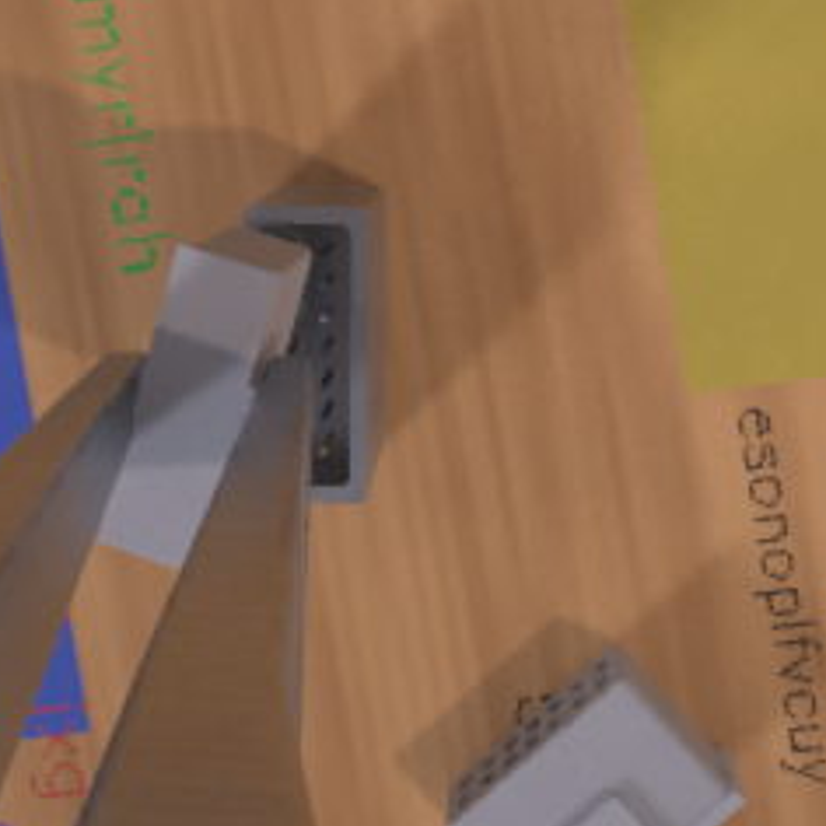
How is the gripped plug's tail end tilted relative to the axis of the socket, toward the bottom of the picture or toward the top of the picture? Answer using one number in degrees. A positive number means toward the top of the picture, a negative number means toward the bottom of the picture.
1

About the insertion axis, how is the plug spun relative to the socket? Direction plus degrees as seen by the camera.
CW 15°

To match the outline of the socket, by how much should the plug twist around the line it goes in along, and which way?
Anticlockwise, 15°.

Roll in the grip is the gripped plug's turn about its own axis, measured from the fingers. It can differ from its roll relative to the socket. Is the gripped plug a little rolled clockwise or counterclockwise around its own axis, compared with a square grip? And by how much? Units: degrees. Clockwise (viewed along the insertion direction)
15° clockwise

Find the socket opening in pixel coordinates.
(304, 355)

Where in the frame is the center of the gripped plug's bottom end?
(237, 361)

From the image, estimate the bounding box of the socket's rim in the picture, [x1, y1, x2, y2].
[259, 222, 351, 487]

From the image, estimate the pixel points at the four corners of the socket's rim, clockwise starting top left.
(259, 222), (351, 224), (350, 487), (259, 483)

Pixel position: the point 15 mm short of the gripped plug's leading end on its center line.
(205, 392)

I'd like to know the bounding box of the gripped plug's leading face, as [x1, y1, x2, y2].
[162, 223, 314, 498]

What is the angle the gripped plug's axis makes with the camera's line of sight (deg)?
19

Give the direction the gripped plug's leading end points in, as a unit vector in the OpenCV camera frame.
[0.14, -0.04, 0.99]

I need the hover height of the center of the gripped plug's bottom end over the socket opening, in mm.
3

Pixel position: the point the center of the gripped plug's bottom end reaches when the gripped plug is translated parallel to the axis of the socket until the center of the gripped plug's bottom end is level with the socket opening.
(242, 356)

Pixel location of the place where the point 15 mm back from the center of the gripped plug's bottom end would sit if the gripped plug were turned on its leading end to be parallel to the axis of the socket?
(209, 393)
